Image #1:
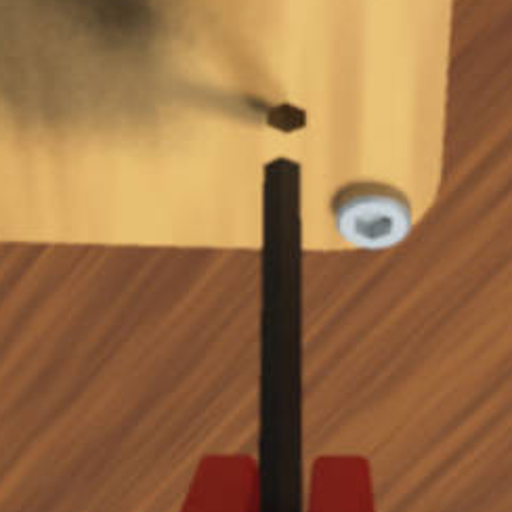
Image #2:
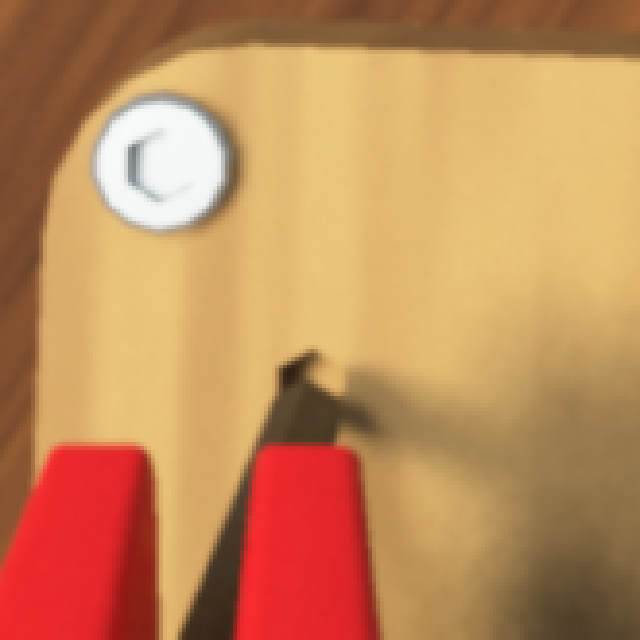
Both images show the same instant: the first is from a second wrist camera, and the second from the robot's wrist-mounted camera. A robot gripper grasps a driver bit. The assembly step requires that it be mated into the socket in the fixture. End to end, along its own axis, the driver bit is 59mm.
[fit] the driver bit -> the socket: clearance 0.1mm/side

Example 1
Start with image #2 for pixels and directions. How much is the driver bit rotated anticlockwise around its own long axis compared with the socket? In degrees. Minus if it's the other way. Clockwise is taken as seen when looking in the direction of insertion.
2
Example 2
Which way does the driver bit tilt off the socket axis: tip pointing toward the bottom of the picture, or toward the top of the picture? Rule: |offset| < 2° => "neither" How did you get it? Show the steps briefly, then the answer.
Tip at [306, 413]
30 mm back along its center line: [233, 619]
If it were straight, that would be at [276, 583]
The difference has a component of 36.7 px toward the bottom of the picture
At about 26.52 px/mm, that's 36.7 / 26.52 = 1.4 mm
Its tail end leans asin(1.4 / 30) = 3° that way, so its tip points toward the top of the picture
So: up
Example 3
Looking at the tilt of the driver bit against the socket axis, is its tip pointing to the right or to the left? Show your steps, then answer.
Tip at [306, 413]
30 mm back along its center line: [233, 619]
If it were straight, that would be at [276, 583]
The difference has a component of 43.2 px to the left
At about 26.71 px/mm, that's 43.2 / 26.71 = 1.6 mm
Its tail end leans asin(1.6 / 30) = 3° that way, so its tip points to the right
So: right
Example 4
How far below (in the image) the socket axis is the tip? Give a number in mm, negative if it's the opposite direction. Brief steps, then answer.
Tip at [306, 413], socket at [311, 387]
Gap along the axis ≈ 5.8 mm
Pushed straight in, it lands at [311, 387]
Its miss has a component of 0.3 px toward the top of the picture
Scale that way ≈ 21.24 px/mm
Offset = 0.3 / 21.24 = 0.0 mm
So: 0.0
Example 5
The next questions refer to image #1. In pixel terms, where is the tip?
[282, 170]
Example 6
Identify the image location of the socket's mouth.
[286, 118]
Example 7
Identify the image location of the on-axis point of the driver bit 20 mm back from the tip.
[281, 361]
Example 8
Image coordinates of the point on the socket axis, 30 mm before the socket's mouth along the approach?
[263, 417]
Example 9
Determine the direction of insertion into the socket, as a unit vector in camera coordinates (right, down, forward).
[0.00, -0.68, 0.73]
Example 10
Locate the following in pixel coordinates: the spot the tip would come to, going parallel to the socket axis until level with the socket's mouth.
[286, 118]
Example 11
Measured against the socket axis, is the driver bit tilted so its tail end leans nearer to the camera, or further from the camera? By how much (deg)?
3° nearer
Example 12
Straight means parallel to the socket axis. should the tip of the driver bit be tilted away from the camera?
no
